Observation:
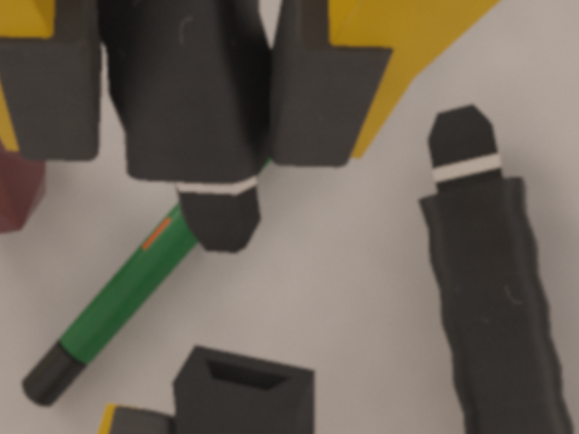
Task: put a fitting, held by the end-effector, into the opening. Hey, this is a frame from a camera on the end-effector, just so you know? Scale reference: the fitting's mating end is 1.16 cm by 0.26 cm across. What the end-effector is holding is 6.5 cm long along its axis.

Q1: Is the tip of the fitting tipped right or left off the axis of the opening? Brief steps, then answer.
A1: Tip at (222, 249)
30 mm back along its center line: (184, 41)
If it were straight, that would be at (211, 43)
The difference has a component of 27.0 px left
At about 8.38 px/mm, that's 27.0 / 8.38 = 3.2 mm
Its tail end leans asin(3.2 / 30) = 6° that way, so its tip points right
Answer: right
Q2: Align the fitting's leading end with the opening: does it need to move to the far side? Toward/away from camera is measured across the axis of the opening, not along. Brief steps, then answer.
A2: Tip at (222, 249), opening at (243, 376)
Gap along the axis ≈ 24.3 mm
Pushed straight in, it lands at (229, 382)
Its miss has a component of 5.6 px to the near side
Scale that way ≈ 4.46 px/mm
Offset = 5.6 / 4.46 = 1.3 mm
Answer: yes
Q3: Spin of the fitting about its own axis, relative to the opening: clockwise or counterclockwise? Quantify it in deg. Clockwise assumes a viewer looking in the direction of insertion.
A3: 1° counterclockwise
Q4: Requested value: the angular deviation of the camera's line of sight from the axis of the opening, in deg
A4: 48
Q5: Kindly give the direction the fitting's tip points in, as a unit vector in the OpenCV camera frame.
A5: [0.17, 0.78, 0.60]
